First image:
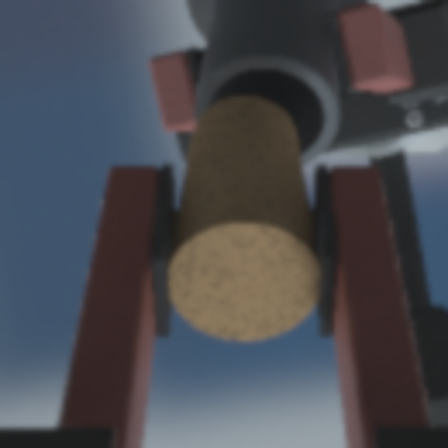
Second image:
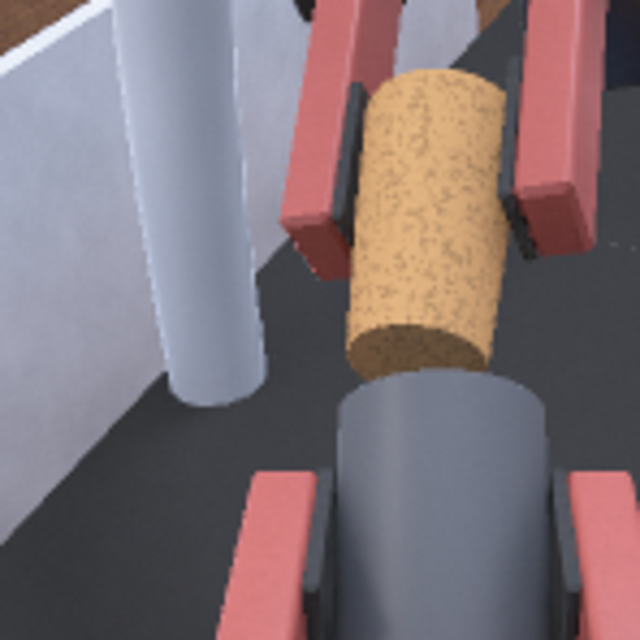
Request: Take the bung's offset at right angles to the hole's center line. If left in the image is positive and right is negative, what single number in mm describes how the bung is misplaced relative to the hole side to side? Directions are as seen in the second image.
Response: +3.2 mm
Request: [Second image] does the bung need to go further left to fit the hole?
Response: no
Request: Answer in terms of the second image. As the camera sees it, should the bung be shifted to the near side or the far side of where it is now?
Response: the near side
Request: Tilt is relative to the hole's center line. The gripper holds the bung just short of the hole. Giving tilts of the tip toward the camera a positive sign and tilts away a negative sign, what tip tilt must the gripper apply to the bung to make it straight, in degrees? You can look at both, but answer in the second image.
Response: -4°
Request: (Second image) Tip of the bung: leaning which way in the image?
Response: Left
